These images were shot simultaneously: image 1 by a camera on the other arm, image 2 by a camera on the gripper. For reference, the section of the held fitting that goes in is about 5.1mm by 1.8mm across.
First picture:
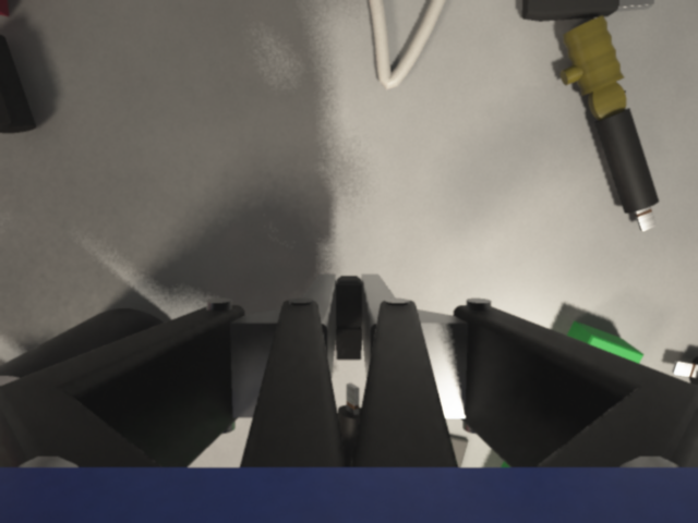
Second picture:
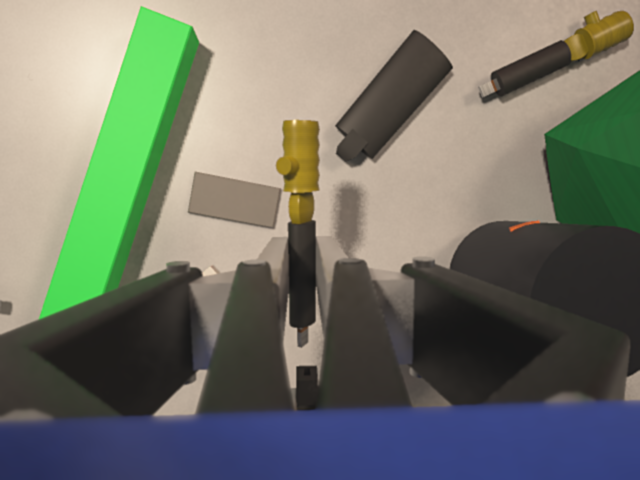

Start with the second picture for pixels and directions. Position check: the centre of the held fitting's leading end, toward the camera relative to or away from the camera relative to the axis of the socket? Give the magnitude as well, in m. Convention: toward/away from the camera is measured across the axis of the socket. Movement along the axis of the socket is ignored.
Away, 0.0001 m
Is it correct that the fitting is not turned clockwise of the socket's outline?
No
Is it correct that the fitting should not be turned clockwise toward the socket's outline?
Yes
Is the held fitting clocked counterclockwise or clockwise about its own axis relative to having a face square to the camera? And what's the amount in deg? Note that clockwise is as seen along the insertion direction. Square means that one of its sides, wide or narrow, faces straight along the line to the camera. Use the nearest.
Unclear from this view: probably between 50° clockwise and 18° clockwise. A closer look or another angle would help.
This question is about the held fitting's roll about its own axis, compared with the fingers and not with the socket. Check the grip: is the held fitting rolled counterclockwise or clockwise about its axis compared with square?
Clockwise
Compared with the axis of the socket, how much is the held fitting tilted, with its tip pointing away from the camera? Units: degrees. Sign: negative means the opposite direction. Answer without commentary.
3
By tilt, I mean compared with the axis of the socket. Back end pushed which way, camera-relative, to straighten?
Away from the camera.
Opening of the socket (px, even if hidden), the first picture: (348, 354)
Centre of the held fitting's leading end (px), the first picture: (352, 385)
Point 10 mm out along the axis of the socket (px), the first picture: (348, 385)
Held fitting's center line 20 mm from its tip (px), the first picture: (352, 447)
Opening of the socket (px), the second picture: (306, 371)
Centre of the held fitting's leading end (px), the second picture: (303, 344)
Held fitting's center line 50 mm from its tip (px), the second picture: (301, 201)
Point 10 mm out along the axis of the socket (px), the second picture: (306, 344)
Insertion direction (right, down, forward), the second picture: [0.01, 0.99, 0.15]
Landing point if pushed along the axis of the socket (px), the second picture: (303, 371)
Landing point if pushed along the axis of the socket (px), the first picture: (352, 354)
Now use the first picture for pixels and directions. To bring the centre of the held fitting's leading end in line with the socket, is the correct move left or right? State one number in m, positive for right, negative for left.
-0.0012
